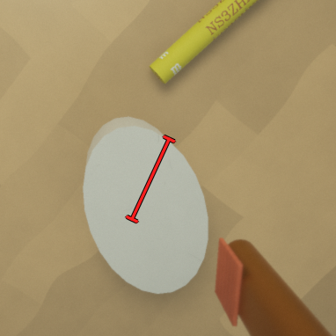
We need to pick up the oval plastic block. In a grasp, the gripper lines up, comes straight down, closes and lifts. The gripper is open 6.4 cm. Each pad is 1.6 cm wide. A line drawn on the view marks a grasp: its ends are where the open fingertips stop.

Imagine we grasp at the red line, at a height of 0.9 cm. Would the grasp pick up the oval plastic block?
No.
